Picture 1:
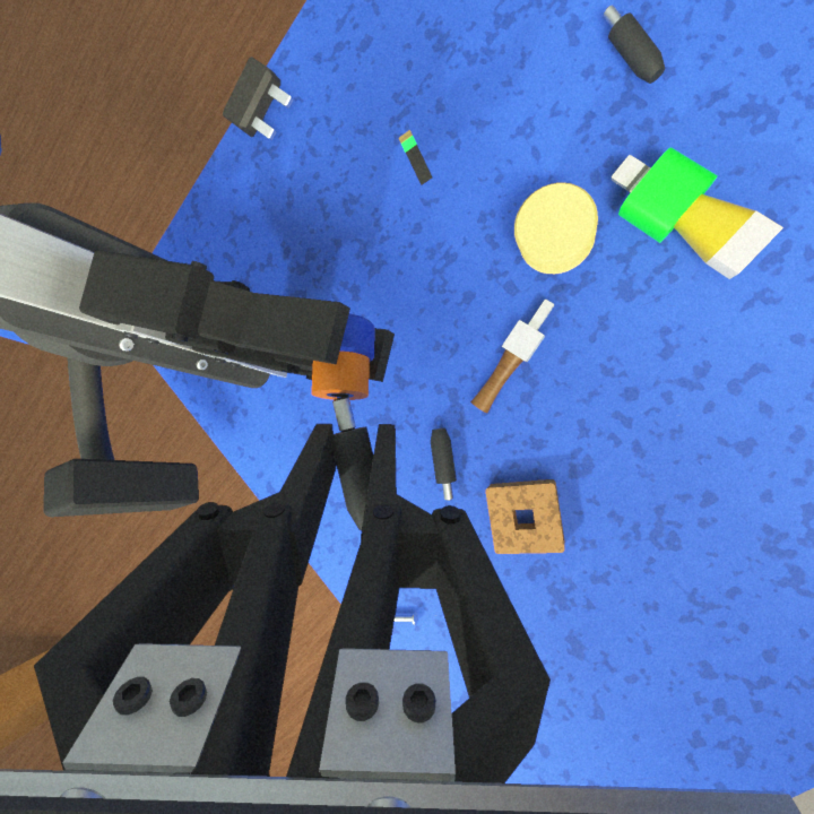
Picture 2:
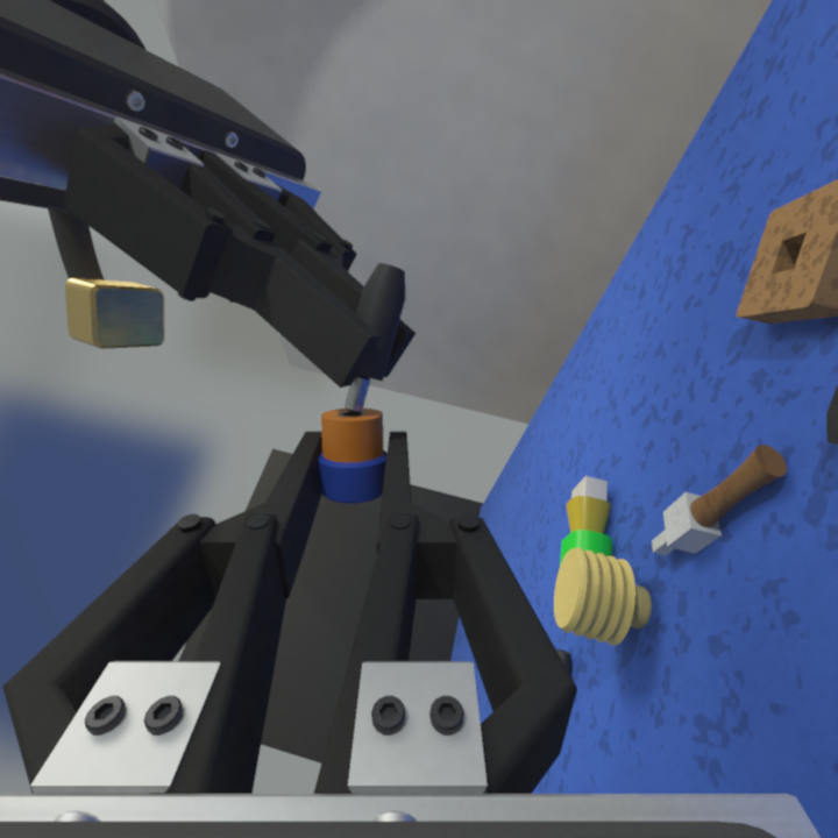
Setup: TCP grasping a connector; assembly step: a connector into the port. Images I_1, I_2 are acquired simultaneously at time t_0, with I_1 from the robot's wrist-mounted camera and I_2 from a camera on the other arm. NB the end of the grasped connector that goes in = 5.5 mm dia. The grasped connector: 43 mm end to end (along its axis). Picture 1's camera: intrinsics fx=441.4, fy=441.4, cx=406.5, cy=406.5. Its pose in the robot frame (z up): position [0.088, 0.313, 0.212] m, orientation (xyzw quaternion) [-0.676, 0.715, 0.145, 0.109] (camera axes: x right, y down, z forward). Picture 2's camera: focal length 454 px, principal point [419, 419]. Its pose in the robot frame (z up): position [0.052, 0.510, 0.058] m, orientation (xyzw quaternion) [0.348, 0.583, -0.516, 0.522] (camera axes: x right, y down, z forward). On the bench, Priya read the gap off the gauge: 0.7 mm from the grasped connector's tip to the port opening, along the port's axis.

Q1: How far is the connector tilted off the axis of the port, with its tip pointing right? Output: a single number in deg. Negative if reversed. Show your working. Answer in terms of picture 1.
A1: Tip at [340, 397]
30 mm back along its center line: [361, 488]
If it were straight, that would be at [336, 493]
The difference has a component of 25.4 px right
At about 3.2 px/mm, that's 25.4 / 3.2 = 7.9 mm
Its tail end leans asin(7.9 / 30) = 15° that way, so its tip points left
=> -15

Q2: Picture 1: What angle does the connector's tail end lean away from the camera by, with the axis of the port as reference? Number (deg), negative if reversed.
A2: 9
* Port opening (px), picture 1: [340, 395]
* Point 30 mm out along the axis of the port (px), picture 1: [336, 490]
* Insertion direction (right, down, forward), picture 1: [0.01, -0.99, 0.16]
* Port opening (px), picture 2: [352, 414]
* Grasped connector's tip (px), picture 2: [352, 411]
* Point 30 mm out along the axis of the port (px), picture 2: [348, 308]
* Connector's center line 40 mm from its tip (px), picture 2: [389, 277]
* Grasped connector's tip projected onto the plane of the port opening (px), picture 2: [352, 414]
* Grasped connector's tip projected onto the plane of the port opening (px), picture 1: [340, 395]

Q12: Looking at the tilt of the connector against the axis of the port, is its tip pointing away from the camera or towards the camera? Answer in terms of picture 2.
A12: Towards

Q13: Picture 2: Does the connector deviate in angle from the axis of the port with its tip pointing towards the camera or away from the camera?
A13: Towards
